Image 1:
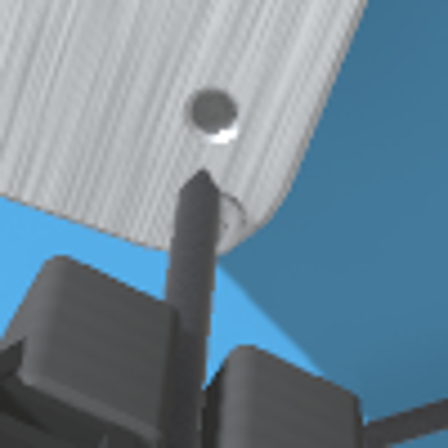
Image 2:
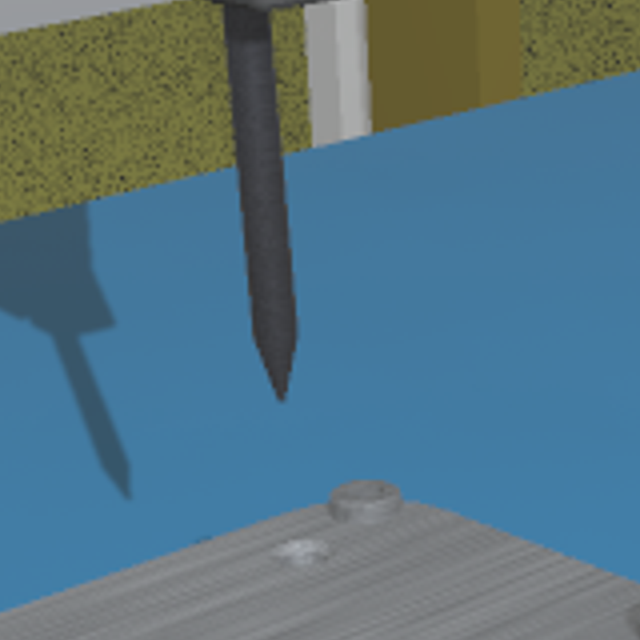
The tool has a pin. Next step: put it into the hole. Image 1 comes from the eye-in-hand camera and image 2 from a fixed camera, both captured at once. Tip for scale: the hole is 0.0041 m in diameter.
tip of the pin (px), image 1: (203, 169)
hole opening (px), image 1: (212, 115)
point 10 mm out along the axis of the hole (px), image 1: (202, 163)
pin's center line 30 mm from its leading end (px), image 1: (179, 366)
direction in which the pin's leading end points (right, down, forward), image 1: [0.00, -0.46, 0.89]
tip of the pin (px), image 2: (281, 401)
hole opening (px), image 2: (302, 553)
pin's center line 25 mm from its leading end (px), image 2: (252, 80)
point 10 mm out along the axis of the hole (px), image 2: (294, 436)
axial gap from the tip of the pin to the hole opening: 13.1 mm
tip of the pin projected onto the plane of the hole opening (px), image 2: (292, 556)
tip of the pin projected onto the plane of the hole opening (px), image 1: (217, 106)
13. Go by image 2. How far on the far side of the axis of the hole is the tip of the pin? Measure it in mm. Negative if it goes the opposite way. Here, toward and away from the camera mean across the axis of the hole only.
-0.5
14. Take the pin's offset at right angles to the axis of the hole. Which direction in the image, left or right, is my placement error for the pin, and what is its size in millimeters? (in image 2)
Left, 0.8 mm
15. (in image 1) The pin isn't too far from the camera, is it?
No, it isn't.
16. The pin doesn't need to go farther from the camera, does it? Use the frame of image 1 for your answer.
Yes, it does.
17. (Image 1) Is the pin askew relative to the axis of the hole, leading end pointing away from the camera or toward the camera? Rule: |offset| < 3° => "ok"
ok
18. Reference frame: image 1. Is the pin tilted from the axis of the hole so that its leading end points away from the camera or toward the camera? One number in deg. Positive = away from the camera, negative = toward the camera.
0
